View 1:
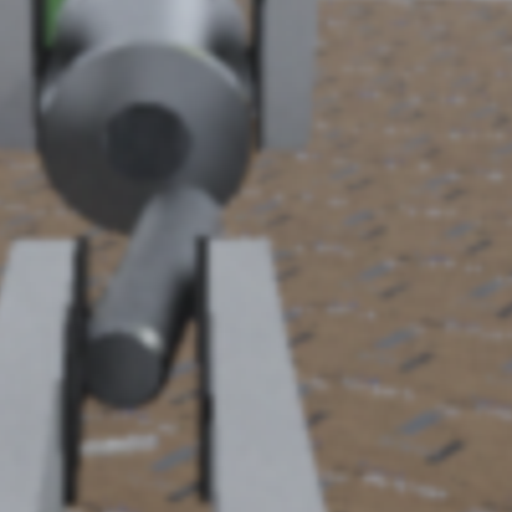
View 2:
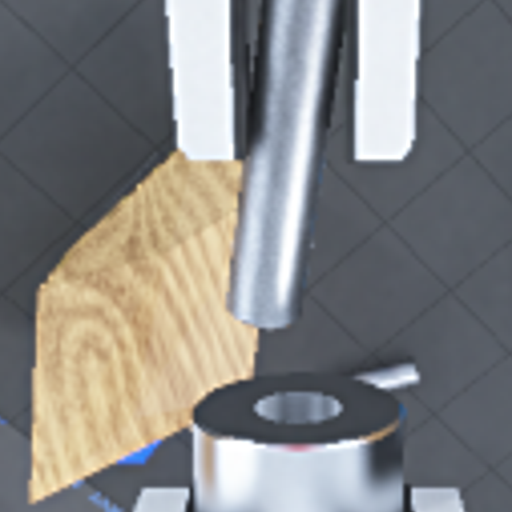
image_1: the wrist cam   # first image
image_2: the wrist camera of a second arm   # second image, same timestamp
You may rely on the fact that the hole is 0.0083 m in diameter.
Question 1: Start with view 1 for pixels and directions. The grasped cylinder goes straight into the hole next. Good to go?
No. Tilt the grasped cylinder's back end 9 degrees to the right and 8 degrees away from the viewer, pivoting on its leading end. Move the grasped cylinder 3.6 mm to the left and 4.4 mm toward the viewer. Then push it straight in.
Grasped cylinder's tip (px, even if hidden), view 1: (184, 223)
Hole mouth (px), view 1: (147, 142)
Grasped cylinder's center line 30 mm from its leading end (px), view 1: (128, 350)
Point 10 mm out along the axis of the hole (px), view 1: (145, 188)
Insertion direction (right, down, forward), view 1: [-0.05, -0.47, 0.88]
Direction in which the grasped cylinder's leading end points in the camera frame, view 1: [0.10, -0.35, 0.93]
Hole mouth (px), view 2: (298, 407)
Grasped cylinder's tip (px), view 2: (262, 314)
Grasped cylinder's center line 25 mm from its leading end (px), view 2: (297, 60)
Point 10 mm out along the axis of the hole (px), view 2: (297, 308)
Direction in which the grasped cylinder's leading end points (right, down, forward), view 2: [-0.15, 0.82, 0.55]
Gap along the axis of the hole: 8.0 mm
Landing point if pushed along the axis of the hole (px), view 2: (264, 391)
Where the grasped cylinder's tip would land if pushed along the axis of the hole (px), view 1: (184, 185)
